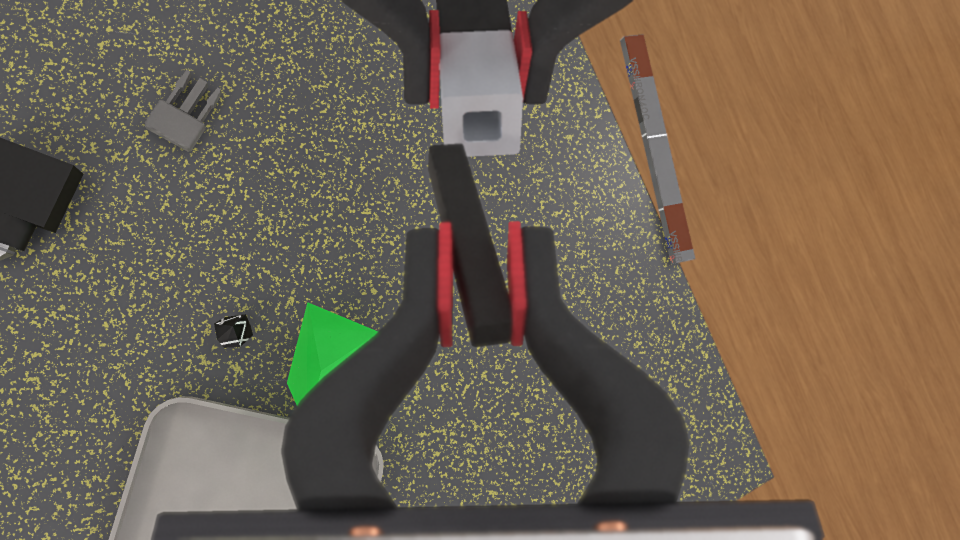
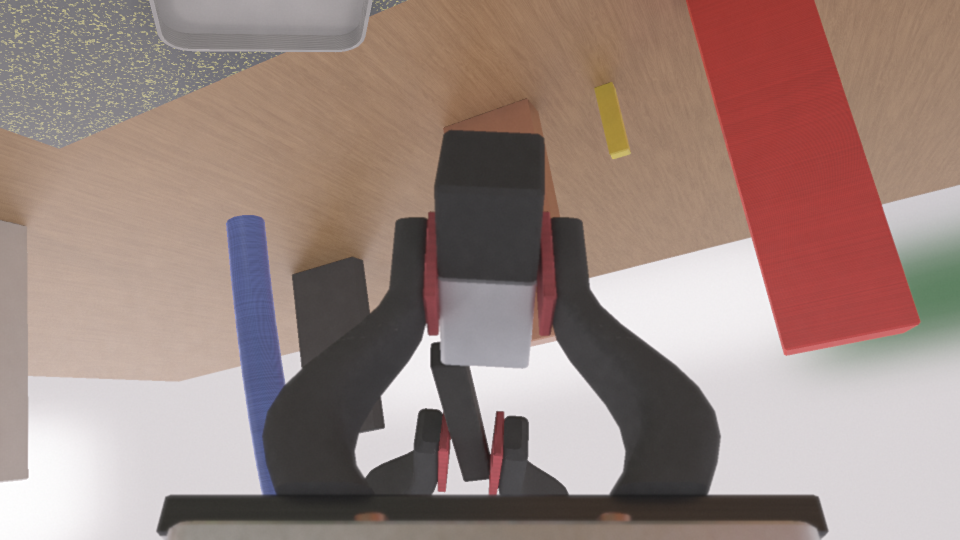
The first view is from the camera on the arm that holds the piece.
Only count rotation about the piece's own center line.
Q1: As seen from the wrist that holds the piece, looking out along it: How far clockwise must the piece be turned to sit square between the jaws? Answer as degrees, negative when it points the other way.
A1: -5.8
